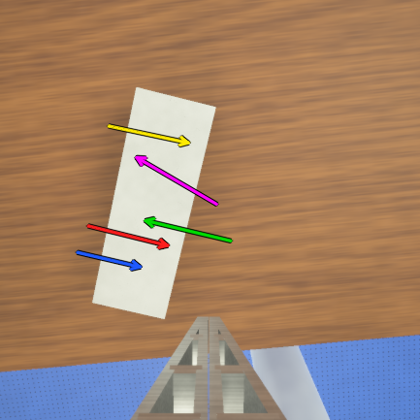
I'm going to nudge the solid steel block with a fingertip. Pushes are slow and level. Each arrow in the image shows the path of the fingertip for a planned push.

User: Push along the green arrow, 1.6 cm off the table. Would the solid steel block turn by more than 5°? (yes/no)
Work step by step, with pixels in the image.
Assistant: The push goes from (230, 240) to (145, 220).
In the image, it goes mostly left.
The center of mass is at (157, 202). Projected to the push's height, it's at (159, 198).
The push's line passes below the center of mass.
Pushing left, below the center of mass, turns it clockwise.
Answer: yes
